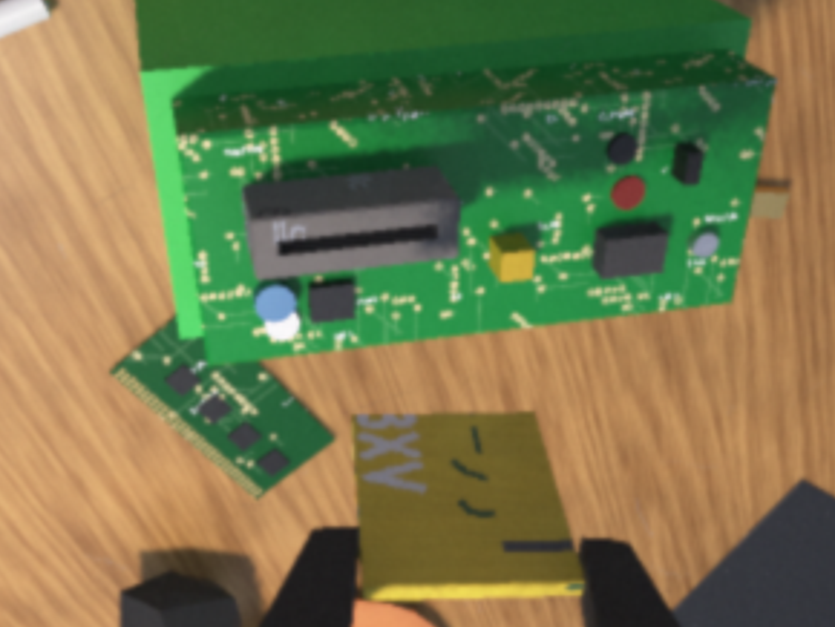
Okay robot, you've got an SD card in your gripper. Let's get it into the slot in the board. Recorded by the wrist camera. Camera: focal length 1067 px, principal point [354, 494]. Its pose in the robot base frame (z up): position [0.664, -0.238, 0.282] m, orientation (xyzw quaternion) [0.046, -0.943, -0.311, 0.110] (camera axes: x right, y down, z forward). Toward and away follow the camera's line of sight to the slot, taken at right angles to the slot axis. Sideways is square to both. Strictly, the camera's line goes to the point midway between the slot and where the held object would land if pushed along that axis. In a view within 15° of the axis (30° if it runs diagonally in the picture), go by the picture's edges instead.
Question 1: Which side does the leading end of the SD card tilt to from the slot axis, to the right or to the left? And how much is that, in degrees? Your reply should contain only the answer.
8° right

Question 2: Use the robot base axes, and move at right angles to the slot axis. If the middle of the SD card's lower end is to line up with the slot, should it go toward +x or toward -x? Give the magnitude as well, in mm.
6.4 mm +x

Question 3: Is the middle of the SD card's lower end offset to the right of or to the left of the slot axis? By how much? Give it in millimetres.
0.6 mm right

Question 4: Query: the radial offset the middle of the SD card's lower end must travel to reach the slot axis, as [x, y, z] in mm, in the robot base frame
[6.4, -9.3, 0.0]

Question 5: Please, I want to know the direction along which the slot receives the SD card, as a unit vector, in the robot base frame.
[0.00, 0.00, -1.00]

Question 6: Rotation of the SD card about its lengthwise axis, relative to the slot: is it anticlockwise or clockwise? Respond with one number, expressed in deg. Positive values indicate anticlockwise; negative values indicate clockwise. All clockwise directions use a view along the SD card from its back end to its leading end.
-2

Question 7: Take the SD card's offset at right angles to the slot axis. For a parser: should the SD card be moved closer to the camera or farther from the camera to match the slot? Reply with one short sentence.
It should be moved closer to the camera.

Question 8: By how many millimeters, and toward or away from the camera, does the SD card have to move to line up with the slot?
11.3 mm toward the camera.
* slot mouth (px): [358, 240]
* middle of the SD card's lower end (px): [442, 418]
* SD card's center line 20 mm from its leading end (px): [460, 519]
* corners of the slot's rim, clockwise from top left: [276, 241], [437, 223], [436, 239], [278, 256]
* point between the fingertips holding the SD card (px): [468, 546]
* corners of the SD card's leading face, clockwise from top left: [351, 413], [534, 410], [532, 423], [351, 426]
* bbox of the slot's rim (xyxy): [276, 223, 437, 256]
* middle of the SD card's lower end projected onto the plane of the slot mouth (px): [388, 299]
